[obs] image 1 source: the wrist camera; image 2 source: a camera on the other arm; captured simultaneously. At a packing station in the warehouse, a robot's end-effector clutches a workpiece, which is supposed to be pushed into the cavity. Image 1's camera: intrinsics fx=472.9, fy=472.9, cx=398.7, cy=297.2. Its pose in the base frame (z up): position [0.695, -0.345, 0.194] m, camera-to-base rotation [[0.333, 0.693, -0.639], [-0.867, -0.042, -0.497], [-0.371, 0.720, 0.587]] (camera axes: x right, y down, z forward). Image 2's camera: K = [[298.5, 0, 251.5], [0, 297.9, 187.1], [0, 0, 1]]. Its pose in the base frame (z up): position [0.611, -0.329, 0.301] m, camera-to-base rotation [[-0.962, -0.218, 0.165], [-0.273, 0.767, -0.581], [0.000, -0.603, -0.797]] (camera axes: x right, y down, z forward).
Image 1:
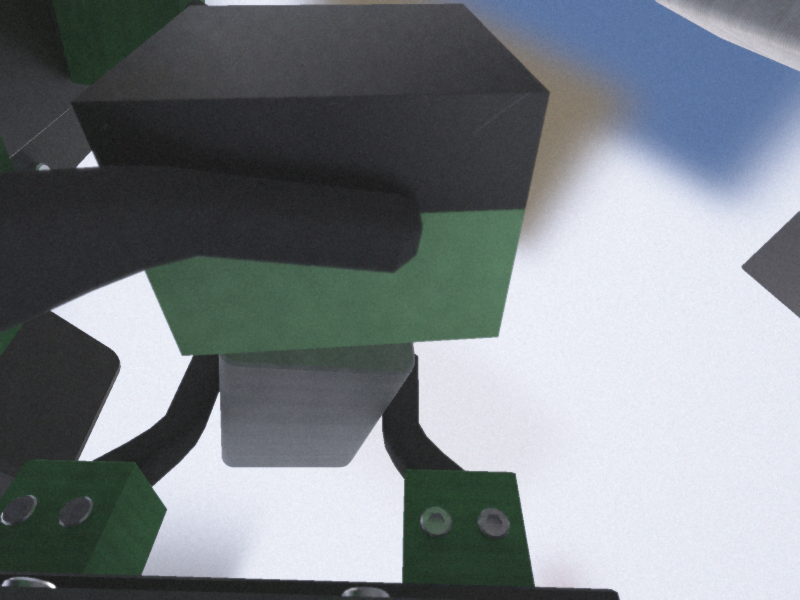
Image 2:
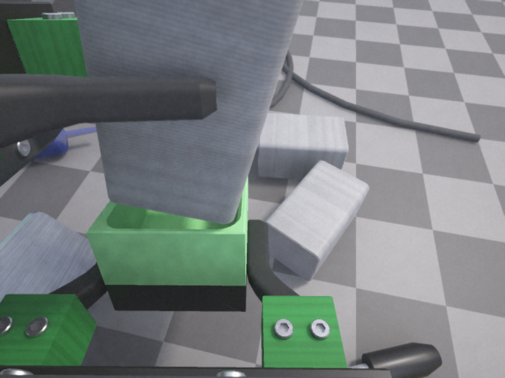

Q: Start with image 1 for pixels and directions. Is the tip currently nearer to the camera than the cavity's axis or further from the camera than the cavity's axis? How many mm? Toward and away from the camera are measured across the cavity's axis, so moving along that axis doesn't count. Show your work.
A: Image 1: tip at (323, 288), cavity at (343, 256)
Image 2: tip at (184, 171), cavity at (181, 190)
Let g be the gap along the axis, d the offset away from image 1's camera, and s the offset to the right in image 1
s ≈ -3.6 mm
In image 1 it looks 4.9 mm out along the axis: 0.81 g - 0.59 d - 0.02 s = 4.9
In image 2 it looks 1.3 mm across the axis (right is positive): 0.94 d + 0.35 s = 1.3
Solving: g = 7.9 mm, d = 2.7 mm
Answer: Further, 2.7 mm

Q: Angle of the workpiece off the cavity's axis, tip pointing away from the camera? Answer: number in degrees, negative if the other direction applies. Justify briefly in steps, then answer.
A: Tip at (323, 288)
30 mm back along its center line: (301, 371)
If it were straight, that would be at (337, 400)
The difference has a component of 28.2 px further from the camera
At about 3.81 px/mm, that's 28.2 / 3.81 = 7.4 mm
Its back end leans asin(7.4 / 30) = 14° that way, so its tip points nearer to the camera
Answer: -14

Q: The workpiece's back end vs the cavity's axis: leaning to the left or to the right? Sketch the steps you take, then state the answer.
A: Tip at (323, 288)
30 mm back along its center line: (301, 371)
If it were straight, that would be at (337, 400)
The difference has a component of 34.5 px to the left
At about 4.9 px/mm, that's 34.5 / 4.9 = 7.0 mm
Its back end leans asin(7.0 / 30) = 13° that way, so its tip points to the right
Answer: Left

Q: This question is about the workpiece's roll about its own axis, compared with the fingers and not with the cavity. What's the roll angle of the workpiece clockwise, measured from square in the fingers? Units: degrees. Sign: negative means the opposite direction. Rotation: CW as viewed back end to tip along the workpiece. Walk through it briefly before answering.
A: Across its tip, its midline runs from (232, 279) to (406, 296)
Square in the fingers, that would run from (234, 271) to (406, 304)
So it's rolled about 6° clockwise
Answer: 6

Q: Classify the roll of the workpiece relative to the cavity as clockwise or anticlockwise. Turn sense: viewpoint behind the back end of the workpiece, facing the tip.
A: Clockwise

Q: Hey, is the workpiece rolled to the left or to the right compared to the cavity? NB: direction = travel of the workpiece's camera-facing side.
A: Right
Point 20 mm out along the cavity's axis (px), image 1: (351, 348)
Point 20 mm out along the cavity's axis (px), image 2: (172, 122)
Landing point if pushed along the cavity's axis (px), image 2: (187, 197)
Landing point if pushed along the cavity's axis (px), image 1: (318, 247)
